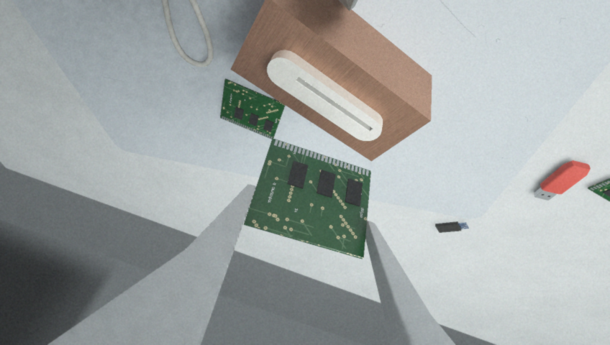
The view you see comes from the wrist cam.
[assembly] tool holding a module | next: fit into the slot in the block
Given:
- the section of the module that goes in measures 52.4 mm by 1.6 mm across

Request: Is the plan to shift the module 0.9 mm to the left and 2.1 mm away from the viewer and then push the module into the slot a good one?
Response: Not yet. Tilt the module's back end 4 deg to the left, pivoting on its leading end. Twist it 15 deg clockwise, as seen from its back end. Then make that move, and slide it straight in.
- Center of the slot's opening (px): (335, 105)
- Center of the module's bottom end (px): (322, 155)
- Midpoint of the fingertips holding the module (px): (311, 207)
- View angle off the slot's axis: 41 deg
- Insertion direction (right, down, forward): [0.24, -0.77, 0.59]
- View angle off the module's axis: 51 deg
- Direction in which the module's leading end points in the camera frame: [0.17, -0.80, 0.57]
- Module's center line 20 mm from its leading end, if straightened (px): (313, 186)
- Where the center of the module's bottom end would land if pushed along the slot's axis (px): (337, 103)
